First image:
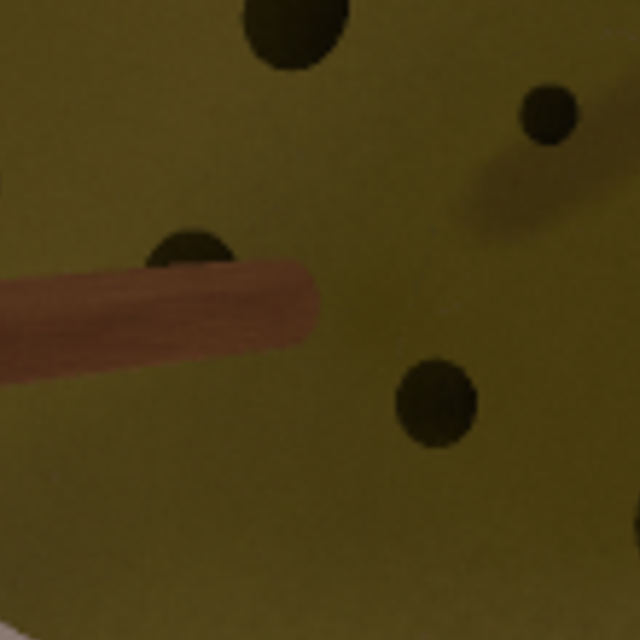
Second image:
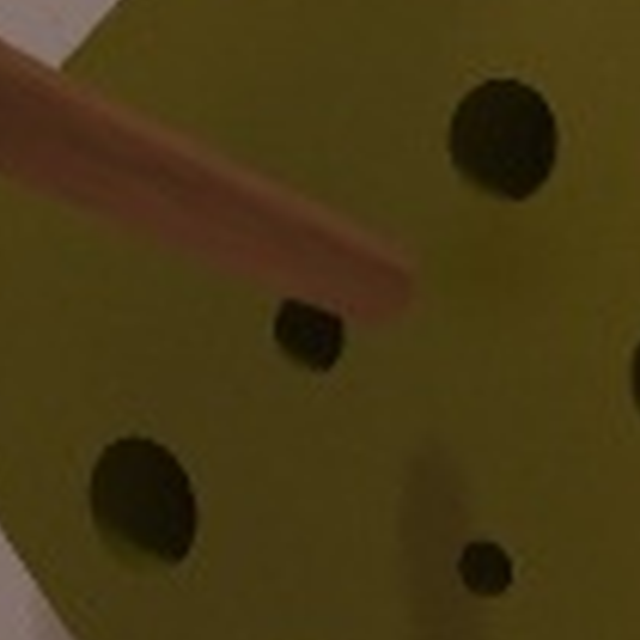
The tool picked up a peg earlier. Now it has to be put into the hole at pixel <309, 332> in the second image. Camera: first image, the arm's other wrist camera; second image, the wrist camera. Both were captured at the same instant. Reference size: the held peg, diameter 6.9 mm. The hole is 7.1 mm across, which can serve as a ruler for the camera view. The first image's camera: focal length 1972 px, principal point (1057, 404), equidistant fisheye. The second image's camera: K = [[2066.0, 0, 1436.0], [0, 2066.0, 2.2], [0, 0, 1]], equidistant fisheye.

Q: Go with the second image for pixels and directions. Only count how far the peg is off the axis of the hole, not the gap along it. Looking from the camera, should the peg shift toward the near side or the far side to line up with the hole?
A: Far side
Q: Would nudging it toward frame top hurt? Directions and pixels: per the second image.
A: Yes
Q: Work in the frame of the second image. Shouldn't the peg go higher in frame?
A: No
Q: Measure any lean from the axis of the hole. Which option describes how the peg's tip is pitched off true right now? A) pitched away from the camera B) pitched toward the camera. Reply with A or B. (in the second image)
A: A
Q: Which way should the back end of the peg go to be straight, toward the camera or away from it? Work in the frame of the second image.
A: Away from the camera, by 4°.
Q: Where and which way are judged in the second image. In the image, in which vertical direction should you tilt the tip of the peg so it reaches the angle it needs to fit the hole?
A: Up
